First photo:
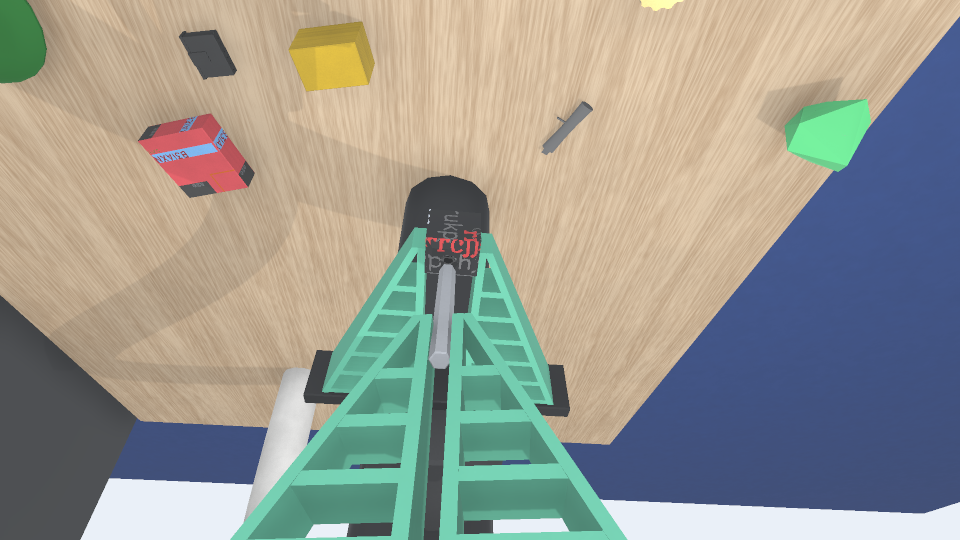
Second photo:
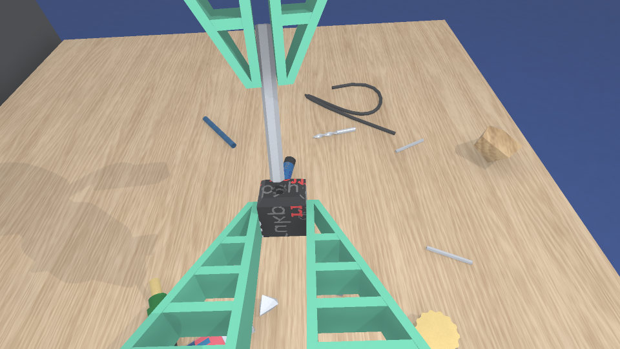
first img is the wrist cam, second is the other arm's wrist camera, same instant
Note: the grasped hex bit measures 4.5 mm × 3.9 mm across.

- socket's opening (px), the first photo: (448, 262)
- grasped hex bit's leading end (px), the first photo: (447, 270)
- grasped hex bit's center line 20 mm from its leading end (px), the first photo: (444, 303)
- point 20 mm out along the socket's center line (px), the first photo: (444, 313)
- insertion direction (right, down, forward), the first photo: [-0.01, -0.65, 0.76]
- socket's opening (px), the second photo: (278, 188)
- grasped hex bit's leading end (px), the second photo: (277, 180)
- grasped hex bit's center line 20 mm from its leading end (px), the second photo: (271, 116)
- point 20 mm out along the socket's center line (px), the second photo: (271, 135)
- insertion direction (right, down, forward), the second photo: [0.04, 0.78, 0.62]
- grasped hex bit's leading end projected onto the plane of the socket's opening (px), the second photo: (278, 188)
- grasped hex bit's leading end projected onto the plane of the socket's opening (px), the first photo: (448, 262)

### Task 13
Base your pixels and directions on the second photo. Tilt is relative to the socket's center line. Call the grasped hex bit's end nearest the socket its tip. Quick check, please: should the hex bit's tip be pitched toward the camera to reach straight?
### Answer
No

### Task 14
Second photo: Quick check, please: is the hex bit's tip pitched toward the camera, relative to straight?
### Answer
Yes
